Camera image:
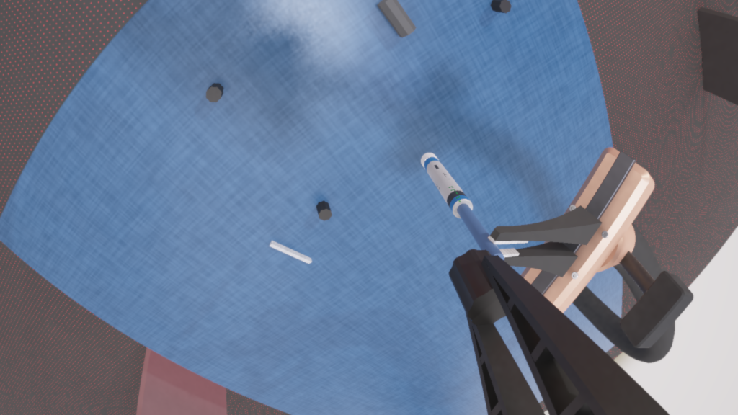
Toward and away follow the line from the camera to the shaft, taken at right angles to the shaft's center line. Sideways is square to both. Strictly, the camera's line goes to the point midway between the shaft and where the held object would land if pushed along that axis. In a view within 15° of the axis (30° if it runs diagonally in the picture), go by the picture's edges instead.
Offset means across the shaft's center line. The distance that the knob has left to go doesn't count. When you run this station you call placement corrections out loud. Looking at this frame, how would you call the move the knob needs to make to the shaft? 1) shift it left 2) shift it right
2
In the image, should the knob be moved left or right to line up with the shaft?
Right
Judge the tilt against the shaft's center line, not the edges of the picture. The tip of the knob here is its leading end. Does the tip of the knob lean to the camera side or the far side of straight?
It leans to the camera side, by 5°.
